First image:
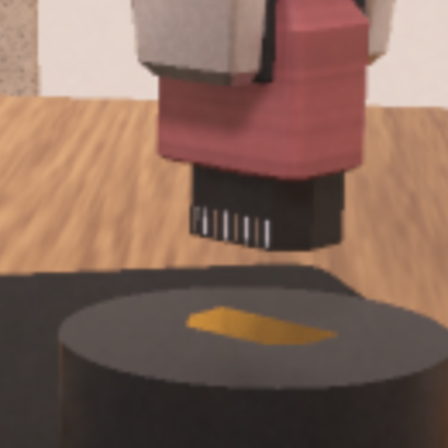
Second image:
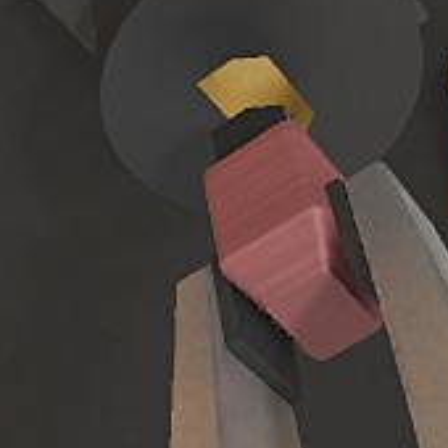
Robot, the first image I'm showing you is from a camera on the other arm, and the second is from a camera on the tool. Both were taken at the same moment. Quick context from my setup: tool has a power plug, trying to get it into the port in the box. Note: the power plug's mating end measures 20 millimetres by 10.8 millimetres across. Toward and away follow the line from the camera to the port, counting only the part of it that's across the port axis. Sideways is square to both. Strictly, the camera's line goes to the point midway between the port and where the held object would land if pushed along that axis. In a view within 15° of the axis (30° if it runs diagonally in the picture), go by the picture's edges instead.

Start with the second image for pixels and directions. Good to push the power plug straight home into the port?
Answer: Yes. It's lined up and straight, so push it straight in.
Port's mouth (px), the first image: (253,327)
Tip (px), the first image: (256,237)
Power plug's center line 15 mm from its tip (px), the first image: (260,123)
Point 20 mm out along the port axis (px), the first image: (258,178)
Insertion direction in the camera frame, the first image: [-0.02, 0.94, 0.35]
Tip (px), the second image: (276,152)
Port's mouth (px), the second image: (262,105)
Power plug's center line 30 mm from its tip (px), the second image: (316,294)
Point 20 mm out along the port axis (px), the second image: (286,185)
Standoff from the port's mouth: 12.2 mm
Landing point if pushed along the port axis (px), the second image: (262,105)
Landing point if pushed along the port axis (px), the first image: (254,327)
